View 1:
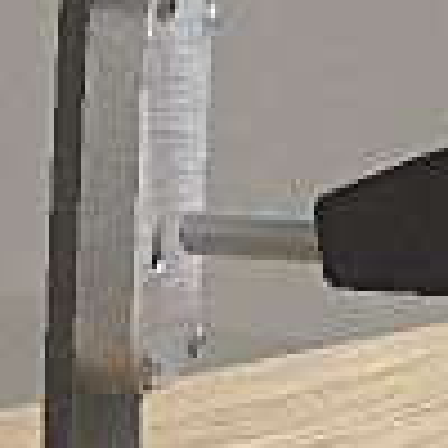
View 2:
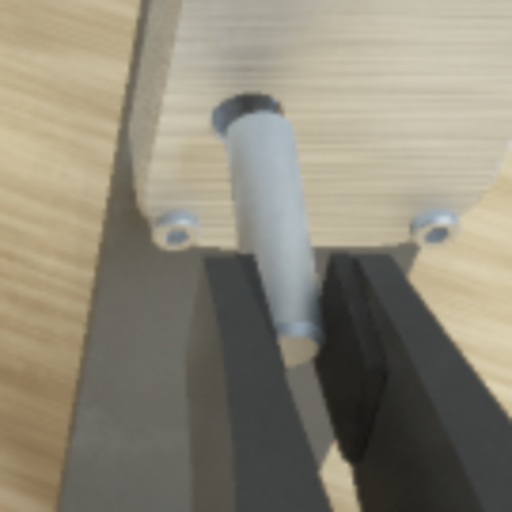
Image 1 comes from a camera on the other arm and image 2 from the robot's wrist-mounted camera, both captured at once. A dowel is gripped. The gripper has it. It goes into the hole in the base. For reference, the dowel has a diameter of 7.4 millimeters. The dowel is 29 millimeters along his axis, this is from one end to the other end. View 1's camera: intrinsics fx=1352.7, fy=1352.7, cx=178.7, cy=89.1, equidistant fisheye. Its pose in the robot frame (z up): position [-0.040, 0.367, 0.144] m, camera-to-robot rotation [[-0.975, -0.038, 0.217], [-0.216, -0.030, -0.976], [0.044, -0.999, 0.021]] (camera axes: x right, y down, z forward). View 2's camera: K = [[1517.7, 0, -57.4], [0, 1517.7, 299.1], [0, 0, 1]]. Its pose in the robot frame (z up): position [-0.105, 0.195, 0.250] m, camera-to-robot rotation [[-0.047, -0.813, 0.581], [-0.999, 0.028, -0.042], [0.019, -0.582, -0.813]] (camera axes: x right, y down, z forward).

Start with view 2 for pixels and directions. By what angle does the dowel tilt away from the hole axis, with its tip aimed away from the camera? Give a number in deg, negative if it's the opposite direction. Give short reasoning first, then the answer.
If it were straight, the dowel would be seen about 49° from end-on
It's seen about 49° from end-on
Its rear end leans 49 - 49 = 0°
Answer: 0

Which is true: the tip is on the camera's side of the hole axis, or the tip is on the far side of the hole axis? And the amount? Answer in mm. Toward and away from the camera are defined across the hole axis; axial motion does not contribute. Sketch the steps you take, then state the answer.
View 2: tip at x=258, y=129, hole at x=245, y=119
View 1: tip at x=184, y=231, hole at x=158, y=248
Let g be the gap along the axis, d the offset away from view 2's camera, and s the offset to the right in view 2
s ≈ 1.1 mm
In view 2 it looks 1.3 mm out along the axis: 0.75 g + 0.66 d = 1.3
In view 1 it looks -3.0 mm across the axis (down is positive): 0.92 d - 0.39 s = -3.0
Solving: g = 4.2 mm, d = -2.8 mm
Answer: 2.8 mm to the camera's side

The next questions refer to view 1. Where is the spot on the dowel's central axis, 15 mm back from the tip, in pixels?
x=275, y=236

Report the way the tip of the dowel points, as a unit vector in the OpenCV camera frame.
[-0.96, -0.03, 0.28]

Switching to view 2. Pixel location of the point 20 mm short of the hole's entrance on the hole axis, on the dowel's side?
x=272, y=259

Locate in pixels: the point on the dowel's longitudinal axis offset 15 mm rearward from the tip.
x=273, y=236

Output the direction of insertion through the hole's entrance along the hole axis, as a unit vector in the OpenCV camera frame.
[-0.02, -0.81, 0.58]

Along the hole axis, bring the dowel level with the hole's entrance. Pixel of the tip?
x=252, y=101

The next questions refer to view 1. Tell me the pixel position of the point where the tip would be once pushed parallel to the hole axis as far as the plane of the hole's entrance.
x=159, y=229
